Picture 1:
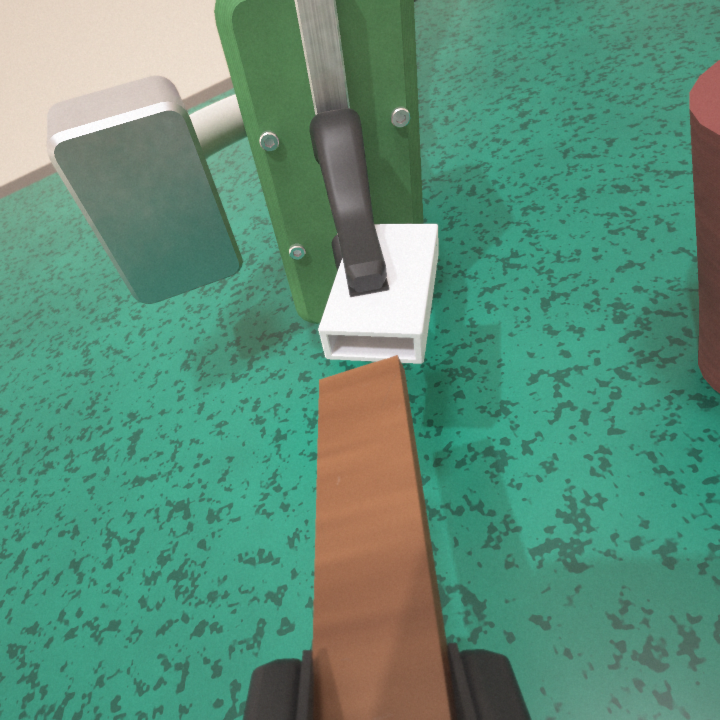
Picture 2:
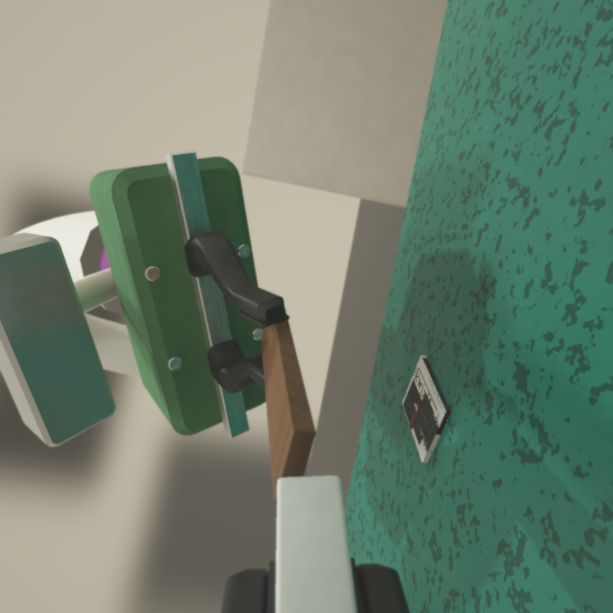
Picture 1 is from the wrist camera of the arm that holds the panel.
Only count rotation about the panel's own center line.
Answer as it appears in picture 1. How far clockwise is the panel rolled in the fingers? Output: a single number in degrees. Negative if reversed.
-20.6
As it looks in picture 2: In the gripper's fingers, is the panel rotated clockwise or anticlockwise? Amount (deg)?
20.6° clockwise
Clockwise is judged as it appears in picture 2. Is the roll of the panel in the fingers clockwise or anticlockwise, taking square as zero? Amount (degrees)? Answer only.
20.6° clockwise
